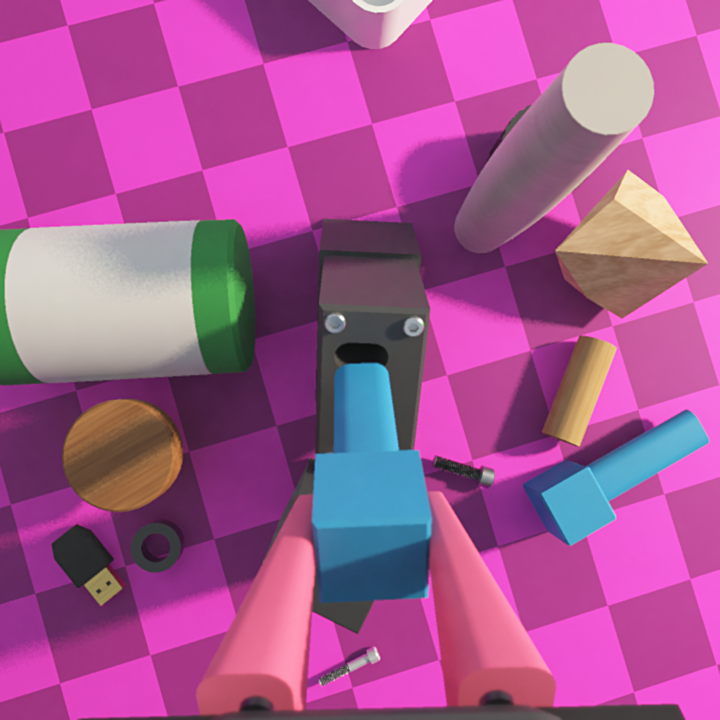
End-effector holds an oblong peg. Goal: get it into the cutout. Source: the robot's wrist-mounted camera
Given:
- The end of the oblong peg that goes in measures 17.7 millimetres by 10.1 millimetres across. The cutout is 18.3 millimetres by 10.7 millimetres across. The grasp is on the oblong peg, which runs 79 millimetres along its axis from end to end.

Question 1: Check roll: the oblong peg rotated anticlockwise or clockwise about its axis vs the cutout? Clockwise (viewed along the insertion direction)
Anticlockwise

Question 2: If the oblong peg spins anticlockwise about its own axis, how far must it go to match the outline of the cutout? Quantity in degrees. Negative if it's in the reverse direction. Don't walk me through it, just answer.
-5

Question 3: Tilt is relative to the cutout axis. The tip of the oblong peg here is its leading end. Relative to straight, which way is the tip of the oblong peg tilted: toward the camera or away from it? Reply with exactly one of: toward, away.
toward

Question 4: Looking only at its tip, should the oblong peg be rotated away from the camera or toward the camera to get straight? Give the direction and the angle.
Away from the camera, 2°

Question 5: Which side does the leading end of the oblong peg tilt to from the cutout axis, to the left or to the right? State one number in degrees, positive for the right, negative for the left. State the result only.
-1

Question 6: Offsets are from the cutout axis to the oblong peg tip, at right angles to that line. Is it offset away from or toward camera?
Away

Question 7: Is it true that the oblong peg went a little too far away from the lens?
Yes
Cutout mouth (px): x=361, y=357
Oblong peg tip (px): x=361, y=377
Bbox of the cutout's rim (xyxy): [334, 342, 388, 371]
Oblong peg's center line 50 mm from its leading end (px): x=367, y=477
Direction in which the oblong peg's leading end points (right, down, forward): [-0.03, -0.49, 0.87]
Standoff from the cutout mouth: 8 mm
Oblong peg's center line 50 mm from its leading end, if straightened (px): x=365, y=471
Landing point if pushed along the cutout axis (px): x=361, y=365
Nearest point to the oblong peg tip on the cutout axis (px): x=361, y=368
